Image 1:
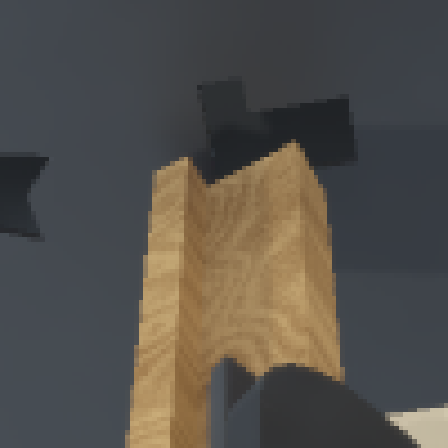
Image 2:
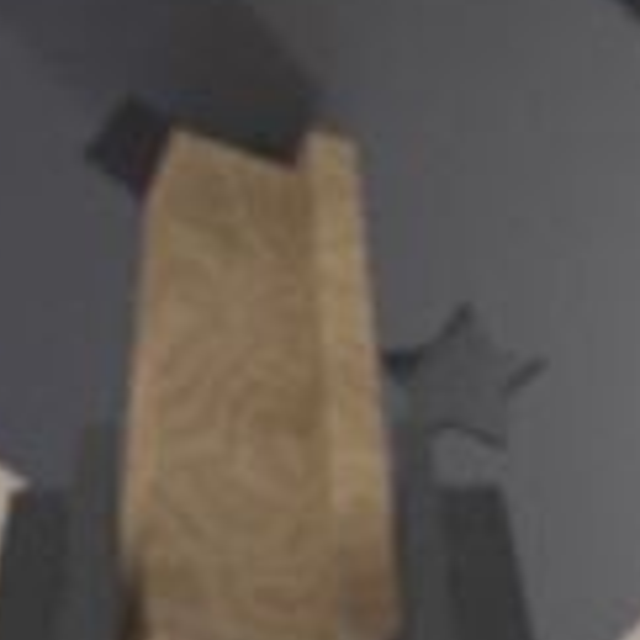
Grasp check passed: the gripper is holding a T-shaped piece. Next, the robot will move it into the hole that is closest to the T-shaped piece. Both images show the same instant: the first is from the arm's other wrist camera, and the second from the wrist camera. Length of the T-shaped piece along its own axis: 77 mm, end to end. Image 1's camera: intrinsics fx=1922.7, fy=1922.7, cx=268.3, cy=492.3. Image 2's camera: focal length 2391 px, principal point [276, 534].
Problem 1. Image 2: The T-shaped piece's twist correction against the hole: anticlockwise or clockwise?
The twist correction is clockwise.
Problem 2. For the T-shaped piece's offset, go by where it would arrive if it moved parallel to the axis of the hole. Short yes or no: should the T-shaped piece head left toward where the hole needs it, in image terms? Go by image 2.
Yes
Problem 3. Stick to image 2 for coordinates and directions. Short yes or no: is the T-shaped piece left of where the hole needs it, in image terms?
No
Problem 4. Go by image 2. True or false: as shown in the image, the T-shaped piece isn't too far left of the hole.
True
